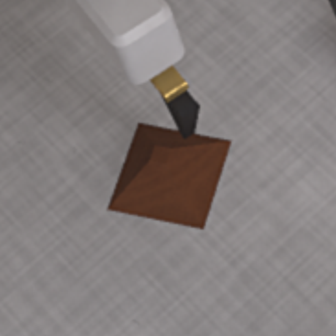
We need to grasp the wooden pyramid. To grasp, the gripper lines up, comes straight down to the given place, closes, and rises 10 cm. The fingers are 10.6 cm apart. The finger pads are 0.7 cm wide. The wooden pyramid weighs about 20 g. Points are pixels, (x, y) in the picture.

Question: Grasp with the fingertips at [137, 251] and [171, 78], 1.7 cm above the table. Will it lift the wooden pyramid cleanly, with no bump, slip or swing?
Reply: No.
